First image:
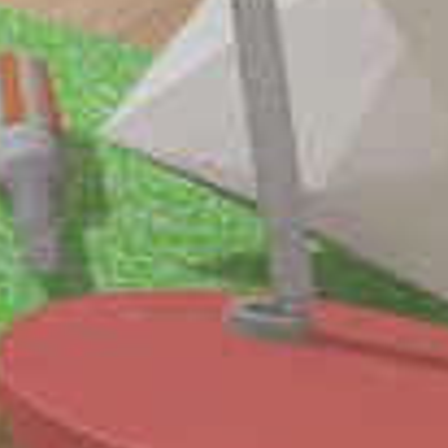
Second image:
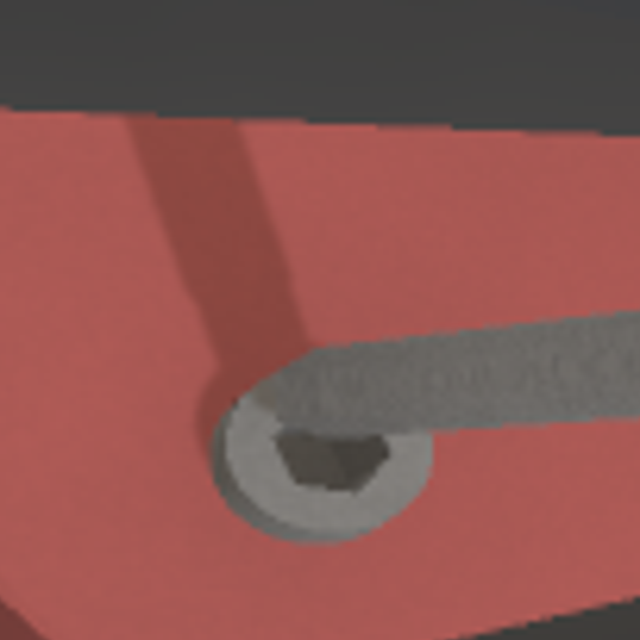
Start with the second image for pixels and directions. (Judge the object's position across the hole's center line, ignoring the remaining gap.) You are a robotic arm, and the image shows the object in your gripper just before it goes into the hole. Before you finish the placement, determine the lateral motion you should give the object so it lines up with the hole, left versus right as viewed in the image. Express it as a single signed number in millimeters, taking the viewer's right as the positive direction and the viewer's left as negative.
+2.5 mm
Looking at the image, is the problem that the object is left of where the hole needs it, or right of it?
It's left of it.
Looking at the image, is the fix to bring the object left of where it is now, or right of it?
The fix is to bring it right.
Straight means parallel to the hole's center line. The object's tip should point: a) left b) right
b
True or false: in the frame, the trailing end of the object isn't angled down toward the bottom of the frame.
False
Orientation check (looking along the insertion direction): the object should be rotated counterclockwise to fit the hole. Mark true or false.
True
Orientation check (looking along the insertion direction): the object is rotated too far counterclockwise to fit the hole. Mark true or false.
False
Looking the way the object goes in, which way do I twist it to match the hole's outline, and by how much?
Counterclockwise, 11°
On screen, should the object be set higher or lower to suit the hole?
lower
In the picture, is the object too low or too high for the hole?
It's too high in the picture.
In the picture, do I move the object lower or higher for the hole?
Move it lower in the picture.
